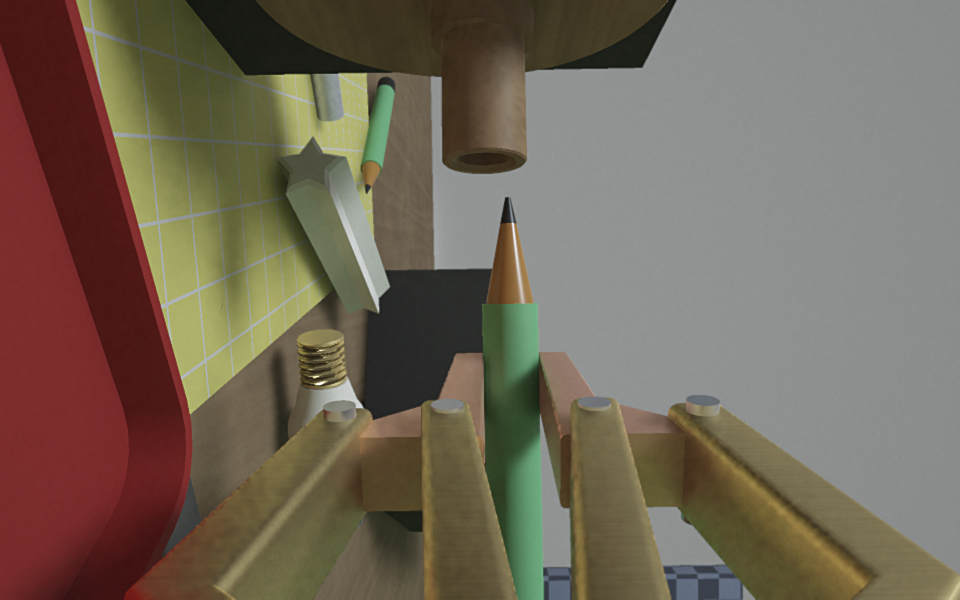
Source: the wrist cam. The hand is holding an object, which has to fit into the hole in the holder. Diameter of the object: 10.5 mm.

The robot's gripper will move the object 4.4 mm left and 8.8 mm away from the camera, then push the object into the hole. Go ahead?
No. Tilt the object's back end 6° toward the camera, pivoting on its leading end. Then make that move, and push it straight in.
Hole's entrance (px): x=484, y=162
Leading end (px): x=507, y=197
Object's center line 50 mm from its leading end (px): x=513, y=462
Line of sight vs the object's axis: 82°
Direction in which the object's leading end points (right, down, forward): [-0.02, -1.00, 0.00]
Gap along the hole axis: 9.5 mm
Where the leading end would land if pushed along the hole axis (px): x=506, y=148
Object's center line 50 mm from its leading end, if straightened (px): x=513, y=467
